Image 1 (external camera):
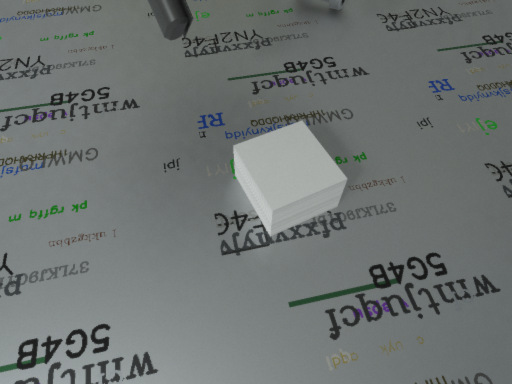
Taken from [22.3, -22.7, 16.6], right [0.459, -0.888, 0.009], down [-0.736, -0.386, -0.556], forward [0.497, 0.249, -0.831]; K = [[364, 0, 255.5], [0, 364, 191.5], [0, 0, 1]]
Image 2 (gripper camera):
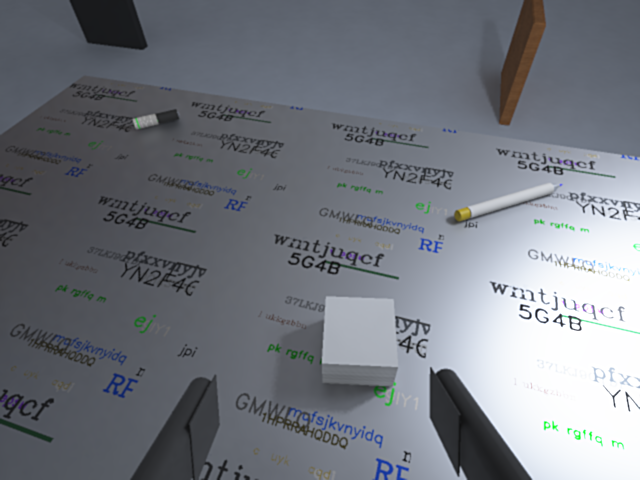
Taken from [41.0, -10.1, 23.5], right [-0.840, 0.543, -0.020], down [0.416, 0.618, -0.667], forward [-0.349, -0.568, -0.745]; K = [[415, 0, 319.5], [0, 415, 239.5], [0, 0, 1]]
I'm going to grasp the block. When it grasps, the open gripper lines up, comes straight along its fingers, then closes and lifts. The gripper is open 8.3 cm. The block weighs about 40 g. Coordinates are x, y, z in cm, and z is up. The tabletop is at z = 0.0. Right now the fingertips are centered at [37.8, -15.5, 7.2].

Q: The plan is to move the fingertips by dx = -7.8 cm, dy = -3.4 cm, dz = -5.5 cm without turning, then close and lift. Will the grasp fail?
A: Yes.

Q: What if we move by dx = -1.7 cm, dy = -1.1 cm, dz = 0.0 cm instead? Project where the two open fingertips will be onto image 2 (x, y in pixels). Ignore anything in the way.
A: [244, 356] and [440, 349]

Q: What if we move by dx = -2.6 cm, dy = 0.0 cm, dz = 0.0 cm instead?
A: [276, 365] and [476, 358]
